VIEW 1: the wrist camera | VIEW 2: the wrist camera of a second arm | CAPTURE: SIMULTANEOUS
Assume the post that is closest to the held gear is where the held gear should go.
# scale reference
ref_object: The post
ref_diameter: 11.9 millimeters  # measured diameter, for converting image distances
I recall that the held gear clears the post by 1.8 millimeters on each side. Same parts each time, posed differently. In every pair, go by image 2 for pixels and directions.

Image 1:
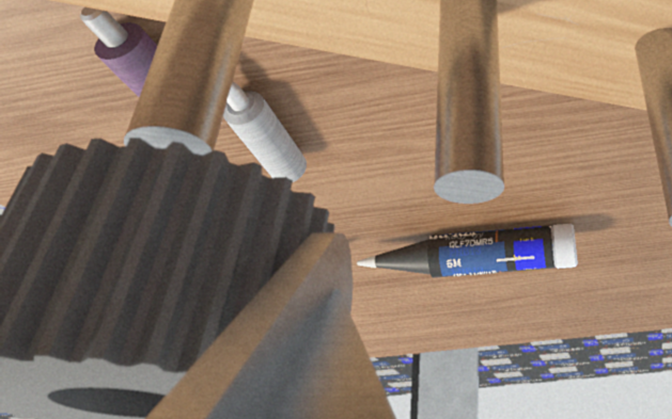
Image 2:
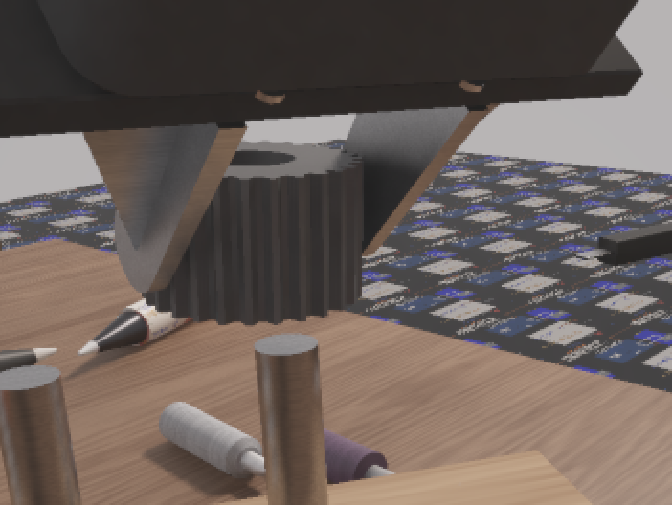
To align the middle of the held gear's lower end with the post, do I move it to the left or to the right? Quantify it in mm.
5 mm right
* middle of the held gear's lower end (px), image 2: (253, 291)
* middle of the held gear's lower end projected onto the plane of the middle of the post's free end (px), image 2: (259, 353)
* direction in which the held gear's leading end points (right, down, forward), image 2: [-0.03, 0.93, 0.37]

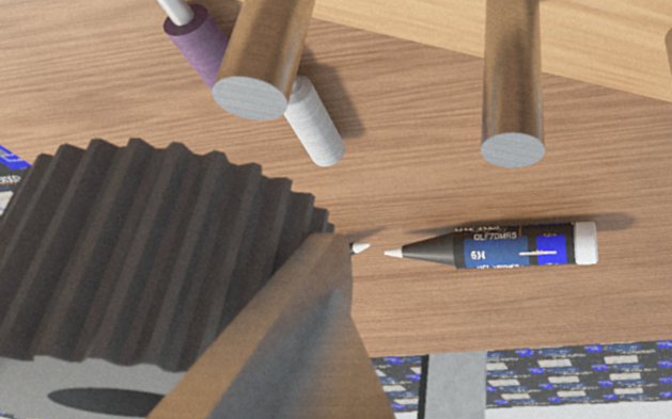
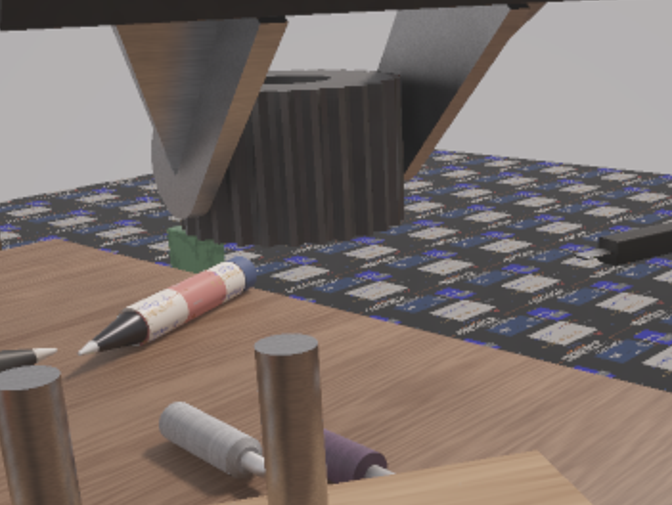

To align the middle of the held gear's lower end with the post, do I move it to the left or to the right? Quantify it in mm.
3 mm left
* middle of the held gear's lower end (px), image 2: (294, 220)
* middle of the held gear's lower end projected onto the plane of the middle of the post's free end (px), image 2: (303, 351)
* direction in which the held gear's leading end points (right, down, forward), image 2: [0.03, 0.93, 0.37]

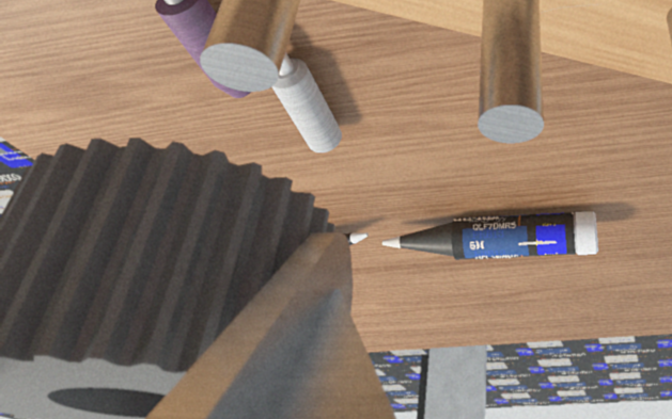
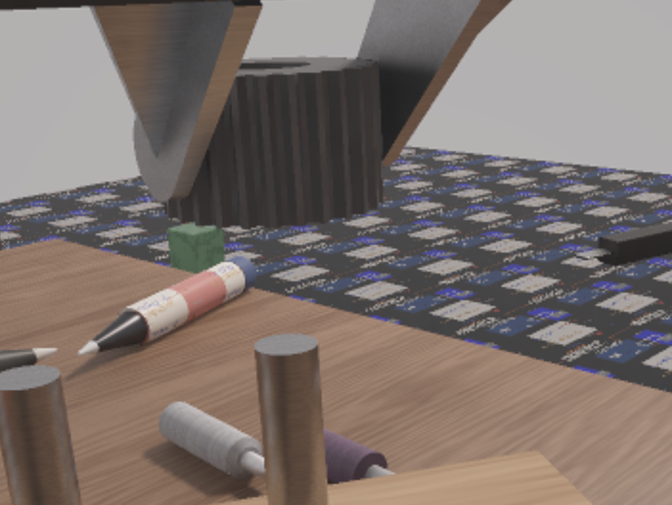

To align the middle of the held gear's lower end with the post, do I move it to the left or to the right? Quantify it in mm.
0 mm
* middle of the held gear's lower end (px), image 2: (275, 204)
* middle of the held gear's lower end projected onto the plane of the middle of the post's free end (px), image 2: (286, 344)
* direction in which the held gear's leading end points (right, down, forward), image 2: [0.03, 0.93, 0.37]

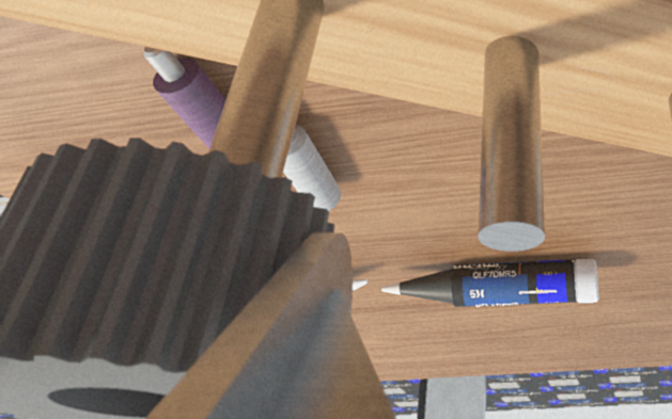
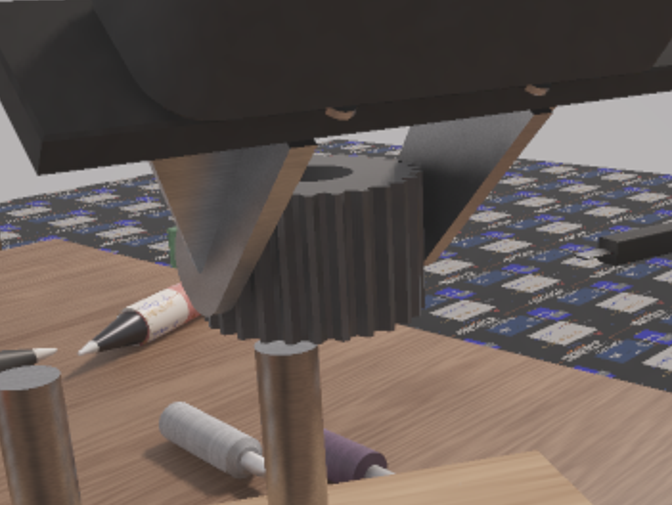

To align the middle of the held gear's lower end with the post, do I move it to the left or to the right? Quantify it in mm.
6 mm left
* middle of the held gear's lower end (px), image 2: (315, 308)
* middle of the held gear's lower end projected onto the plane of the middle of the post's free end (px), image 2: (318, 359)
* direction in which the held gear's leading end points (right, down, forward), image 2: [0.03, 0.93, 0.37]

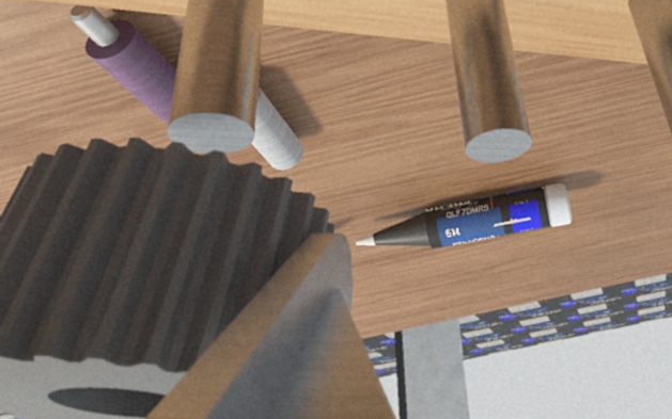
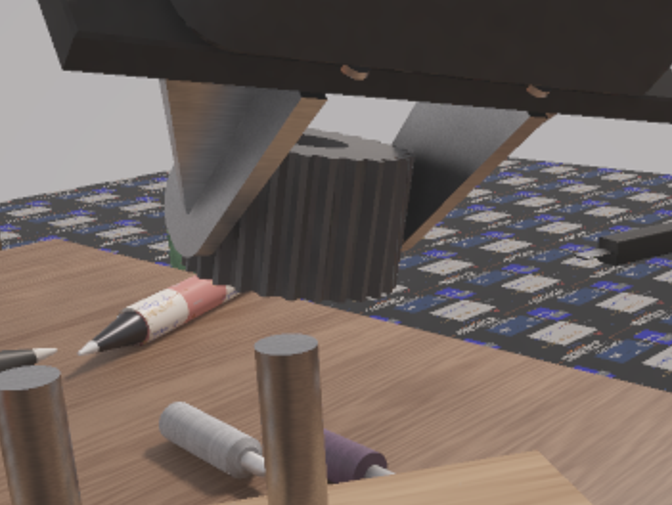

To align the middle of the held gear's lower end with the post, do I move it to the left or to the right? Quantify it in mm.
2 mm left
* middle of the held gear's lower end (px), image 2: (290, 271)
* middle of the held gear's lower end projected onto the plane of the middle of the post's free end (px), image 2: (295, 346)
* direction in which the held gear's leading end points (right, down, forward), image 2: [-0.14, 0.93, 0.33]

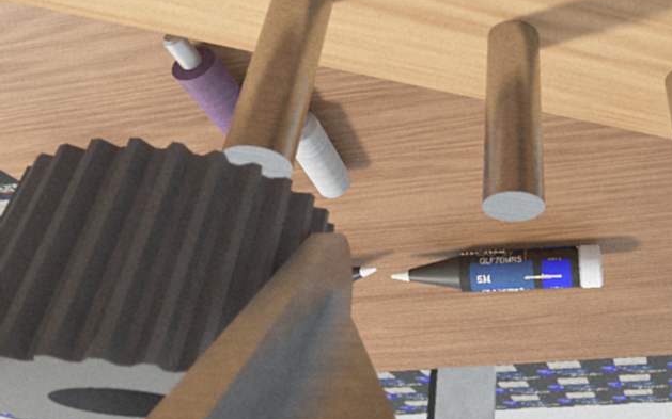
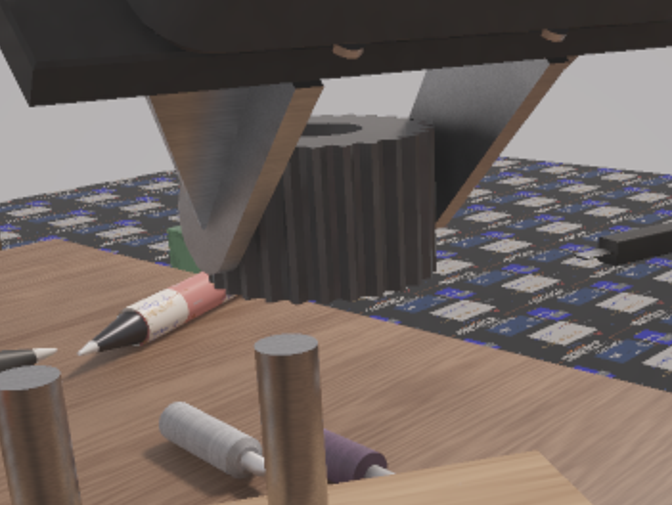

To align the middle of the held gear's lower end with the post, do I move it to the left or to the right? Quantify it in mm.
7 mm left
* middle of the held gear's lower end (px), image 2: (323, 270)
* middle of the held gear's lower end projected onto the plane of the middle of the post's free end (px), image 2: (329, 364)
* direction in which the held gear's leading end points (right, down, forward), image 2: [0.03, 0.93, 0.37]
